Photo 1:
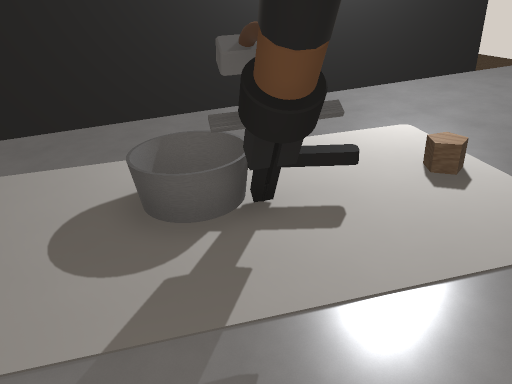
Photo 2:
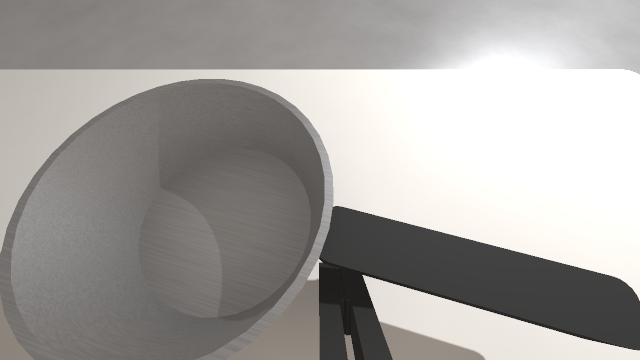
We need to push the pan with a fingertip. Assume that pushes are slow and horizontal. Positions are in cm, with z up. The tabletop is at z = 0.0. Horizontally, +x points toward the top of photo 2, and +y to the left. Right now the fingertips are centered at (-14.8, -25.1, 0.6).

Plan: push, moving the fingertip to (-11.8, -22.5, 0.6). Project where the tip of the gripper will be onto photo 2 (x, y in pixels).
(293, 220)

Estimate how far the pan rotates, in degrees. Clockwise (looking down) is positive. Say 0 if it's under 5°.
-9
